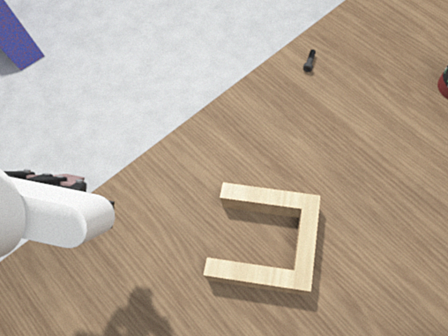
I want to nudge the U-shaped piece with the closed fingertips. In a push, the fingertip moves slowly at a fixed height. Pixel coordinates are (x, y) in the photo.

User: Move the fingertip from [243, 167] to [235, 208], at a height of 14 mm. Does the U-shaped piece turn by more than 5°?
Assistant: Yes.
